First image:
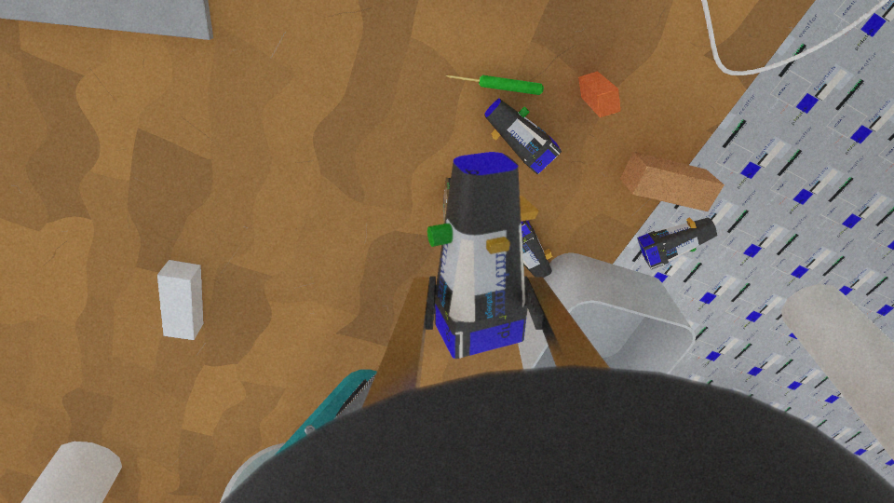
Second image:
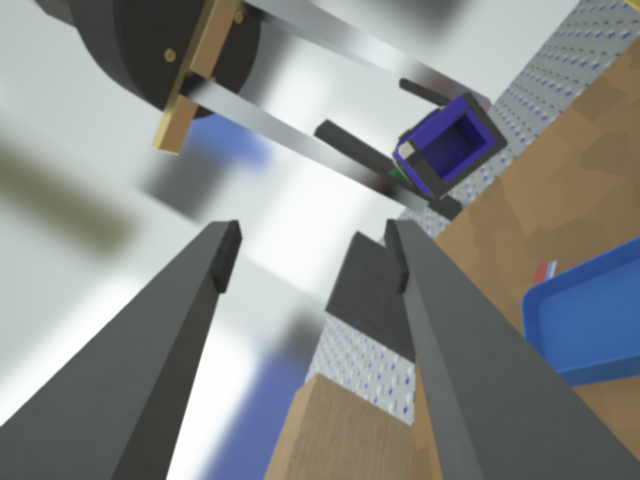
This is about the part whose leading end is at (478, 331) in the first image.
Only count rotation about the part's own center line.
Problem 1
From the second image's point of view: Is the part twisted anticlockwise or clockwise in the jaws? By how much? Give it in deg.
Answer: Clockwise, 20°
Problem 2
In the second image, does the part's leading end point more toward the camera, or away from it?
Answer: Toward
